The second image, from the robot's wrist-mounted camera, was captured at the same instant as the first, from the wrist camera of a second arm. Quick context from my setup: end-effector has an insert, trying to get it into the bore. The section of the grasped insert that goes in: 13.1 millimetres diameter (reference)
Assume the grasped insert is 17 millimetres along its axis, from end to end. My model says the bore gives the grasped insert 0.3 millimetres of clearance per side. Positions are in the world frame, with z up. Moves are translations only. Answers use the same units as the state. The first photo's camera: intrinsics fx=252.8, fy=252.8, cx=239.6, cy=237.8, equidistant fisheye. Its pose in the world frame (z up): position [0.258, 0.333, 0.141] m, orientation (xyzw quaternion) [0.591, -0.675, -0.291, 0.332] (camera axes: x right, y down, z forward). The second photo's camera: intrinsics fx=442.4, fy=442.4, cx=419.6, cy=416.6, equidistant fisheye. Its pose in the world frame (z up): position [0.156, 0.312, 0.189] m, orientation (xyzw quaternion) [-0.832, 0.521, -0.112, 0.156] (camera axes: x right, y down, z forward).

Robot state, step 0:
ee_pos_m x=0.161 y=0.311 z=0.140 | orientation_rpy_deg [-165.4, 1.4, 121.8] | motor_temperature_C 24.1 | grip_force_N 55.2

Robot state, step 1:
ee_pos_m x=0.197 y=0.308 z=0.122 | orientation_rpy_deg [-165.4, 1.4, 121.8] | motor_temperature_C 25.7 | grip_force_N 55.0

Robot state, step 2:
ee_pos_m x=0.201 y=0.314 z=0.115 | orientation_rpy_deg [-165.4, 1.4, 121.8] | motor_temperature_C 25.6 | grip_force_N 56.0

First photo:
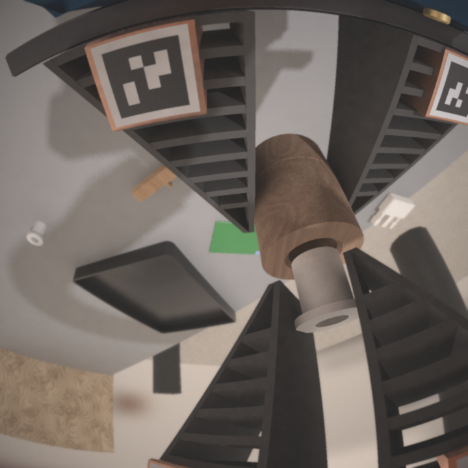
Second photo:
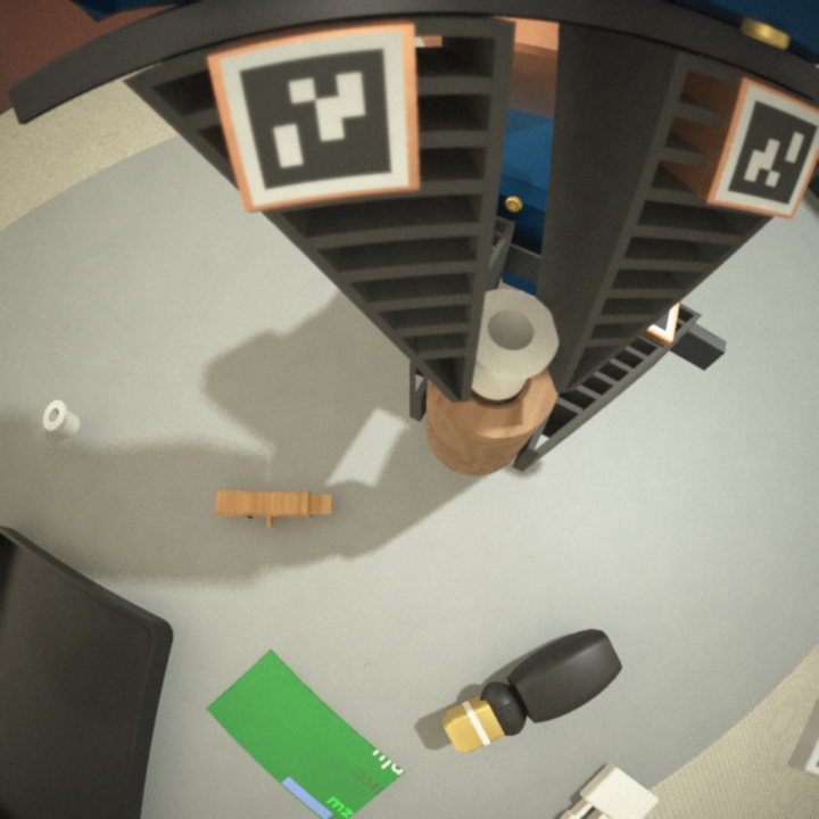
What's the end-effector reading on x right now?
0.201
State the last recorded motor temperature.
25.6 C
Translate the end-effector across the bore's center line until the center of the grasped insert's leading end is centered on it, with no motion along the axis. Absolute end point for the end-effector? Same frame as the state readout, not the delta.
x=0.201 y=0.314 z=0.115
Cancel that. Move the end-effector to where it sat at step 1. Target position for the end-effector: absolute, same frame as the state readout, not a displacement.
x=0.197 y=0.308 z=0.122
